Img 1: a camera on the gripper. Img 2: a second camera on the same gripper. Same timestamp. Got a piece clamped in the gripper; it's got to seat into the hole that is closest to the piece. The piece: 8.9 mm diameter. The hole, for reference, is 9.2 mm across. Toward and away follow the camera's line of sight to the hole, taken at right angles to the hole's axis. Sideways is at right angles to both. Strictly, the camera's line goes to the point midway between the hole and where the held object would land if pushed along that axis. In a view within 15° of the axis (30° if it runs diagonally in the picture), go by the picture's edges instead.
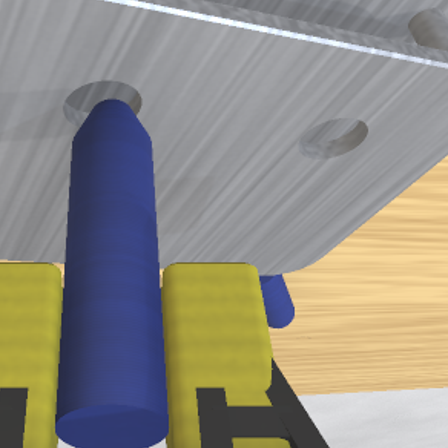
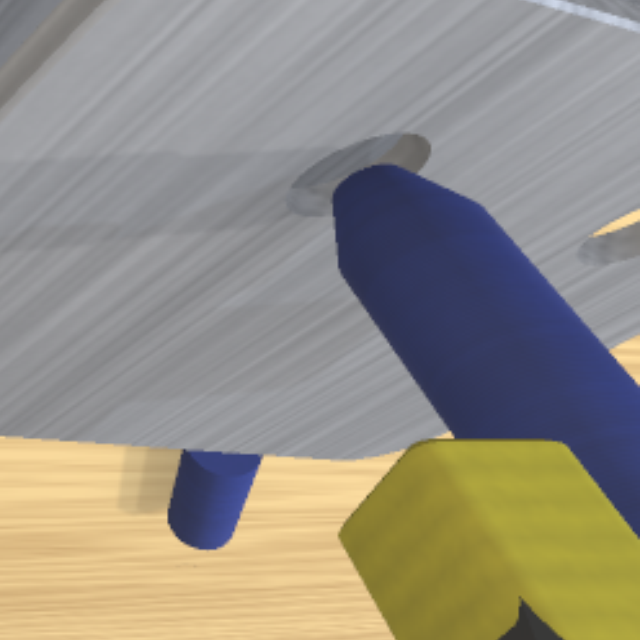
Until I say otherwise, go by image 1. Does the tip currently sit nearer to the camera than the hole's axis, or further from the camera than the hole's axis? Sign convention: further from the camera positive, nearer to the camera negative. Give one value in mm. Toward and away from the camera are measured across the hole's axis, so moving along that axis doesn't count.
1

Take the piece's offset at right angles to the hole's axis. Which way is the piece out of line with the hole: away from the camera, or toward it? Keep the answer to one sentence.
It is out of line away from the camera.

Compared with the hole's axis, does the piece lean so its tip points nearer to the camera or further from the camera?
Further

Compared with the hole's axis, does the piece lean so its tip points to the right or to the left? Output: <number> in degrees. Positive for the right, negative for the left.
6

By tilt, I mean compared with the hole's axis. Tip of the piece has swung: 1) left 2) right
2

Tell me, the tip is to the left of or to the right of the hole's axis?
Right
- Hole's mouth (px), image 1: (102, 106)
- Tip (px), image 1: (112, 114)
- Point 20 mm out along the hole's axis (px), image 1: (124, 265)
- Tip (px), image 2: (369, 189)
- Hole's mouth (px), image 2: (356, 176)
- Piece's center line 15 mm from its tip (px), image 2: (502, 361)
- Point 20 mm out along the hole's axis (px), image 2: (546, 444)
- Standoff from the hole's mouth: 1 mm
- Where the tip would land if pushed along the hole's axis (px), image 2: (364, 182)
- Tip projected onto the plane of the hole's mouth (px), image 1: (111, 110)
